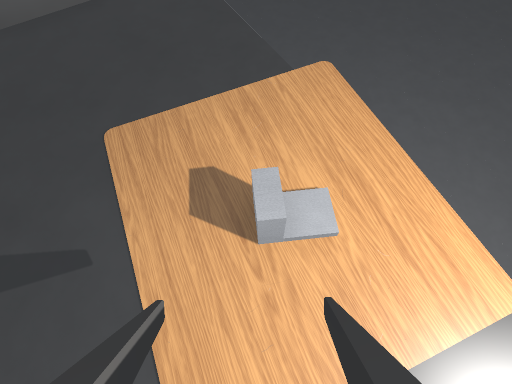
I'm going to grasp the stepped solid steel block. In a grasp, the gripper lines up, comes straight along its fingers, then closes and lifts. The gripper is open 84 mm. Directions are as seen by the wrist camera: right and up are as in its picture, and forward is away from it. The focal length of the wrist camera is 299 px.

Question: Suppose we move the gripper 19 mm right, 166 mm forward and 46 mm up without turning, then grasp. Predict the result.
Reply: It's held firmly, and lifts cleanly.

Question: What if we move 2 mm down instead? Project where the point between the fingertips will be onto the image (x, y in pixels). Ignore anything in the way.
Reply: [243, 310]

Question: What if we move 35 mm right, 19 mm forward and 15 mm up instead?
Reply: [304, 269]

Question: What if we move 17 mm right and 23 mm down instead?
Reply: [276, 351]

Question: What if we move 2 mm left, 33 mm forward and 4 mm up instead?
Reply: [243, 280]
